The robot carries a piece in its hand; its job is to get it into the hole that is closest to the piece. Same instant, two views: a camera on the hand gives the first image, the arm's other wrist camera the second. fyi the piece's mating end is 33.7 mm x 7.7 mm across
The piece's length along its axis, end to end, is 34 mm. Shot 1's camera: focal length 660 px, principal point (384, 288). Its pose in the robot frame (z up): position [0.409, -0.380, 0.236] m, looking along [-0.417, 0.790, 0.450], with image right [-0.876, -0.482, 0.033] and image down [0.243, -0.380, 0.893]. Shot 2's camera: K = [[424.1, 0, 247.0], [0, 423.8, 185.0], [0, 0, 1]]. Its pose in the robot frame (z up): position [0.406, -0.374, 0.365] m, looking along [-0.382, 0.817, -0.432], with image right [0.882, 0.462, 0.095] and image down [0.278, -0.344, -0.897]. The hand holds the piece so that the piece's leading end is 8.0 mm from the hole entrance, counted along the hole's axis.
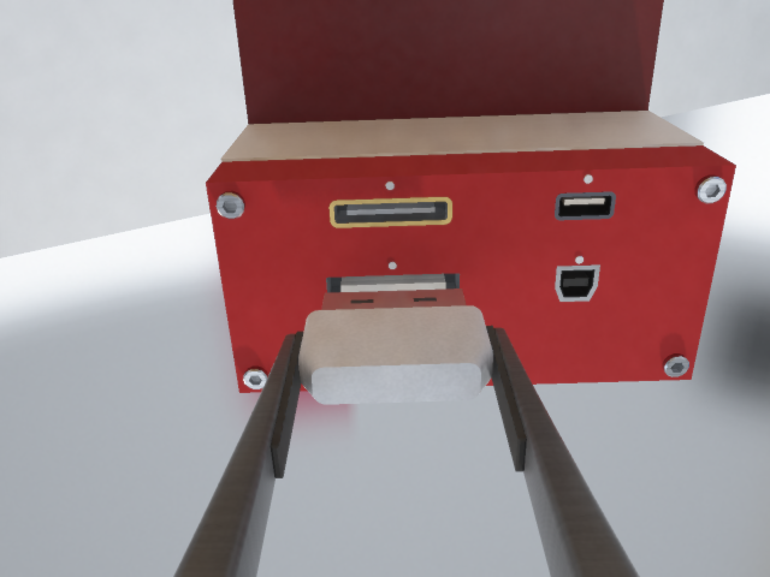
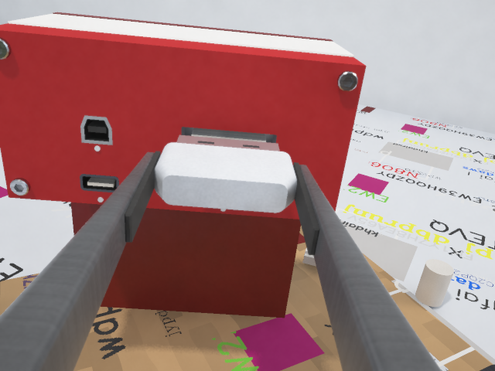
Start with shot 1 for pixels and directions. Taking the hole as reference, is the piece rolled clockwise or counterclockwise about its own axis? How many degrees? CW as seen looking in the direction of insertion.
0 degrees
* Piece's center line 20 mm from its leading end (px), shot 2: (226, 173)
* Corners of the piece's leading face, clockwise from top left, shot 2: (179, 134), (278, 143), (275, 163), (178, 155)
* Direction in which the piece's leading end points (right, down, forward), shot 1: [0.00, -0.45, 0.89]
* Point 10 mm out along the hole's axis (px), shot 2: (228, 151)
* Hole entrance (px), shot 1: (393, 289)
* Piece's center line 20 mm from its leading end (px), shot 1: (395, 347)
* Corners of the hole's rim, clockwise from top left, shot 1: (325, 277), (459, 273), (459, 301), (328, 305)
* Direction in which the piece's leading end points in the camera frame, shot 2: [-0.02, -0.43, 0.90]
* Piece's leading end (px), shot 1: (393, 304)
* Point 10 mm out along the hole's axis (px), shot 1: (393, 307)
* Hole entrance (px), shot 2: (228, 141)
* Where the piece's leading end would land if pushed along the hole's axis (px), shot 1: (393, 289)
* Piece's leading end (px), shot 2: (228, 149)
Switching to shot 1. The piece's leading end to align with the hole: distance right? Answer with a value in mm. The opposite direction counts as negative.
0.0
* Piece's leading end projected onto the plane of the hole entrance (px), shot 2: (228, 141)
